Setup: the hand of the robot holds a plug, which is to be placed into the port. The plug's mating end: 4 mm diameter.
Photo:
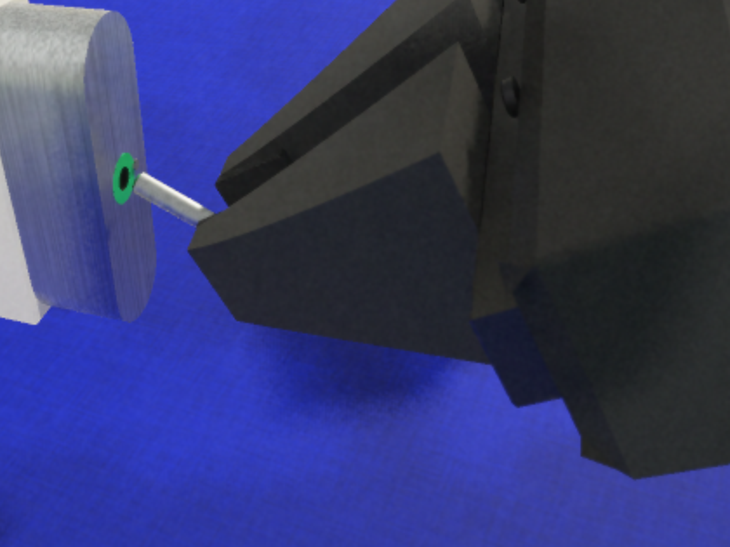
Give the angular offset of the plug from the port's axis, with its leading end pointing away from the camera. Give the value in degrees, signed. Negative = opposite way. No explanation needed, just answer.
-8.1
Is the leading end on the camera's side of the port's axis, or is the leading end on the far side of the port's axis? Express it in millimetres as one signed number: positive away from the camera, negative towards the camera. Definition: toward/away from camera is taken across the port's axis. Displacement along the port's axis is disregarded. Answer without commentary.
-0.2
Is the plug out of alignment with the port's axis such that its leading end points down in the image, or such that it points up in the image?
up
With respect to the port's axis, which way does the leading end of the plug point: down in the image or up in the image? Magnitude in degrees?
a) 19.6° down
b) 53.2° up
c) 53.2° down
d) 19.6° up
d
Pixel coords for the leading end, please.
(136, 181)
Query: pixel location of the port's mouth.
(123, 178)
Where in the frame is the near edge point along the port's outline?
(118, 177)
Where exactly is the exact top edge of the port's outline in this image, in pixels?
(125, 166)
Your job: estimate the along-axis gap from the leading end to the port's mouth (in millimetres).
2.6
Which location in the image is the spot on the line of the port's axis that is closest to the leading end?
(136, 180)
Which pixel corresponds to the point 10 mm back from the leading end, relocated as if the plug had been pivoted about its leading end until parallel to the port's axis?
(186, 188)
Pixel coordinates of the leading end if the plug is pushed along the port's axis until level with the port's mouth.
(123, 179)
